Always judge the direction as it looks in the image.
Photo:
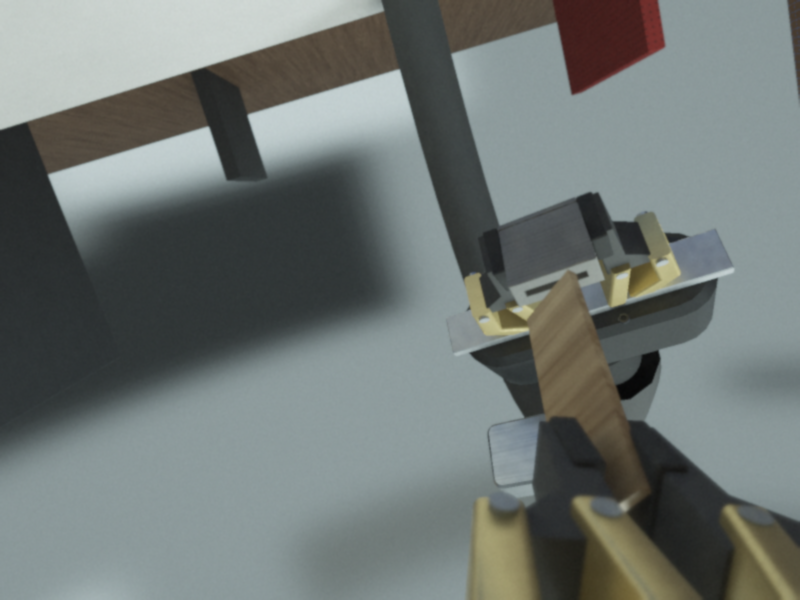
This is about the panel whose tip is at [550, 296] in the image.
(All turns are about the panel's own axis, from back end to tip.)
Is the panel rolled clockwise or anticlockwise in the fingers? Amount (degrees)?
clockwise, 24.2°
